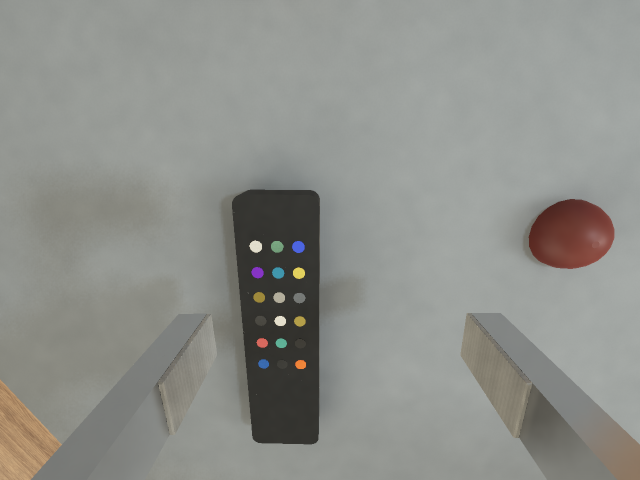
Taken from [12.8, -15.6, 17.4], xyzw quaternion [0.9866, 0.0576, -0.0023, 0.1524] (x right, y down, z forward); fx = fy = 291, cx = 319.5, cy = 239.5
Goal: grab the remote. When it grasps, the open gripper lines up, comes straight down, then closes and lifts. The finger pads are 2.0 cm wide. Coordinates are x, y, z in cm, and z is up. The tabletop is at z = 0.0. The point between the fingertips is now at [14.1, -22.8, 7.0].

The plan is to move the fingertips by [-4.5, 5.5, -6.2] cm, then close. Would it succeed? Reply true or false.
false
